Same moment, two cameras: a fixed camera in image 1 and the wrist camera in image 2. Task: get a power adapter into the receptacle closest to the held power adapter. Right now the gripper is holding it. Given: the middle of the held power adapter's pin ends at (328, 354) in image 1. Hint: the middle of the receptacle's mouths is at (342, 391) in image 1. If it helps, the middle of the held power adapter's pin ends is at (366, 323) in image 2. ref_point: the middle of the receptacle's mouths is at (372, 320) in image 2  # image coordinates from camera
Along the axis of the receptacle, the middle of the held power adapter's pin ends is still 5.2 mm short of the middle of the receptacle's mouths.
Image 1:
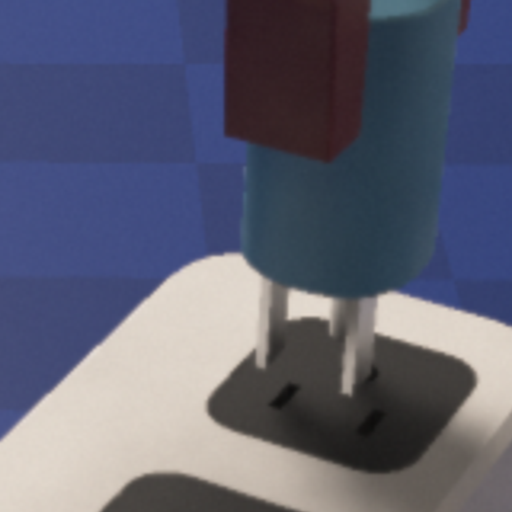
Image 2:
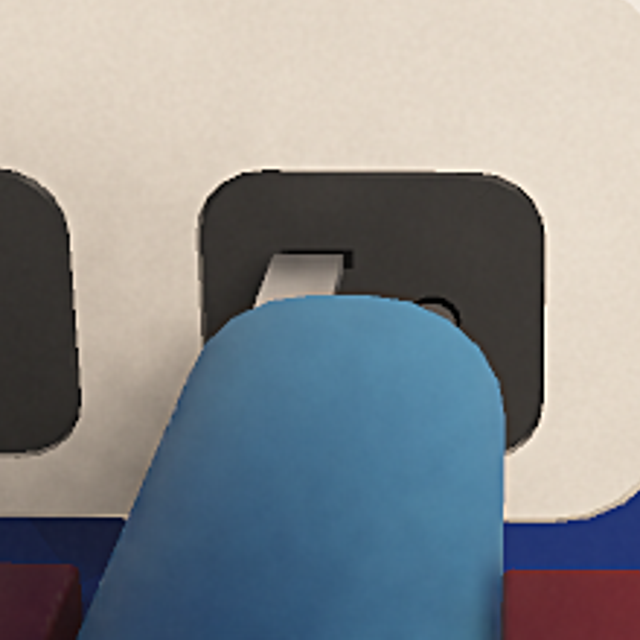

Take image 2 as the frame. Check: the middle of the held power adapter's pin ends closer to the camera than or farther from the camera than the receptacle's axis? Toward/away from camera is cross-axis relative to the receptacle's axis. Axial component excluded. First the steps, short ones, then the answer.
Image 2: tip at (366, 323), receptacle at (372, 320)
Image 1: tip at (328, 354), receptacle at (342, 391)
Let g be the gap along the axis, d the offset away from image 2's camera, and s the offset to the right in image 2
s ≈ -0.4 mm
In image 2 it looks 0.4 mm out along the axis: 0.5 g + 0.87 d = 0.4
In image 1 it looks 4.9 mm out along the axis: 0.84 g - 0.3 d + 0.46 s = 4.9
Solving: g = 5.2 mm, d = -2.5 mm
Final answer: Closer
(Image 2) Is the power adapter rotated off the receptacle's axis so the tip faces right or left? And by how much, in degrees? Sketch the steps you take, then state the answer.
Tip at (366, 323)
30 mm back along its center line: (321, 539)
If it were straight, that would be at (321, 539)
The difference has a component of 0.0 px left
At about 14.1 px/mm, that's 0.0 / 14.1 = 0.0 mm
Its rear end leans asin(0.0 / 30) = 0° that way
Final answer: 0 degrees
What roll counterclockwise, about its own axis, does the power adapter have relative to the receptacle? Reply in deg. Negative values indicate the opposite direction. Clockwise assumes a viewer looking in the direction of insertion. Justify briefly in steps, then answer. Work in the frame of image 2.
Across its tip, its midline runs from (278, 322) to (455, 324)
Matched to the receptacle, that would run from (278, 322) to (455, 324)
So it's rolled about 0°
Final answer: 0
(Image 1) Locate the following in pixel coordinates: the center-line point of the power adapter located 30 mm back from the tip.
(344, 163)
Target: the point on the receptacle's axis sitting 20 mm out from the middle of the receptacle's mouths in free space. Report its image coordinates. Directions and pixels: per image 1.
(353, 267)
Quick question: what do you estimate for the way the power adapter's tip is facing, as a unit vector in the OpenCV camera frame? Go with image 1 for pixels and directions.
[0.03, 0.86, 0.52]
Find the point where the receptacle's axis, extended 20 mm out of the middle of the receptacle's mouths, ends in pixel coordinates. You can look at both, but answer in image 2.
(347, 444)
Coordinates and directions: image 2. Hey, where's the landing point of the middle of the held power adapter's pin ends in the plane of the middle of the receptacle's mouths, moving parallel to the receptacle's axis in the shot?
(372, 296)
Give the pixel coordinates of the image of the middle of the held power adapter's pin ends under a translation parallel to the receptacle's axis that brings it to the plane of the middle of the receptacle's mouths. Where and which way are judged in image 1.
(325, 386)
